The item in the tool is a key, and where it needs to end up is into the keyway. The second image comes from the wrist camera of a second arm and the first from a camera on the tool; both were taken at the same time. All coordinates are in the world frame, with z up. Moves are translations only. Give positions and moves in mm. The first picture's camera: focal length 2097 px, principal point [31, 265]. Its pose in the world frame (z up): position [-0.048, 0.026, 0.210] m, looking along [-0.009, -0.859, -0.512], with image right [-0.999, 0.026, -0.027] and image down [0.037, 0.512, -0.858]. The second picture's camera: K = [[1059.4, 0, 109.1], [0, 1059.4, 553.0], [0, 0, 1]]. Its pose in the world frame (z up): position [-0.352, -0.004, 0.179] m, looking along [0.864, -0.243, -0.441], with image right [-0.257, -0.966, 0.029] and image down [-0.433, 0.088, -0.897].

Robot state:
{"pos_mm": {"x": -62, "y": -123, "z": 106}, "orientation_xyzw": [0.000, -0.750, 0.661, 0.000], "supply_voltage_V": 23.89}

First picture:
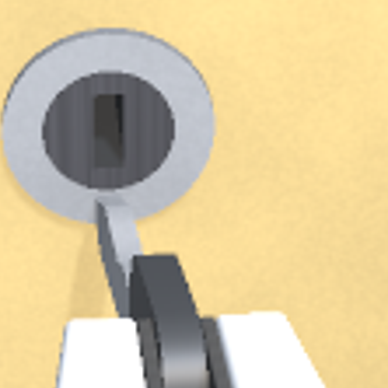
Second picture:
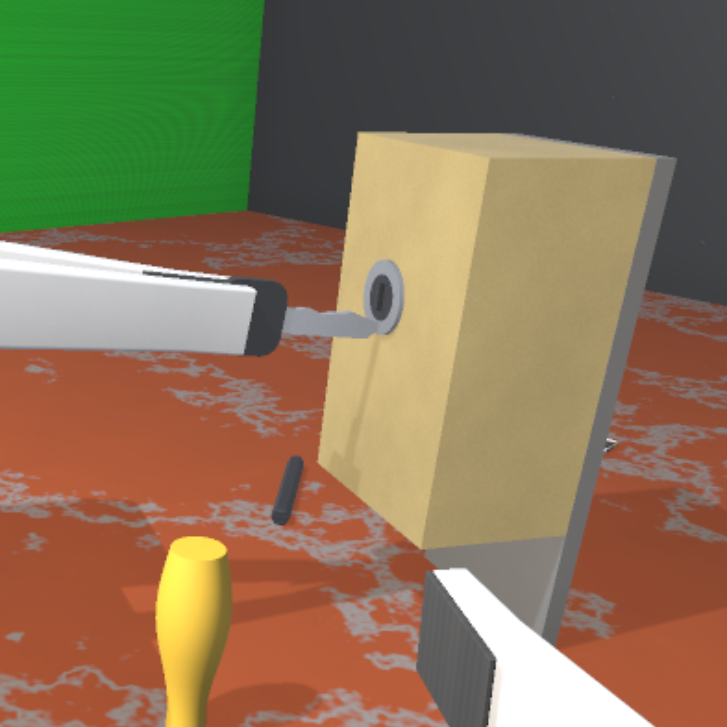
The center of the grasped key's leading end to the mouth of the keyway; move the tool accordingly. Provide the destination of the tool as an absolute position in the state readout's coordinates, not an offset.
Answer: {"x": -62, "y": -123, "z": 115}
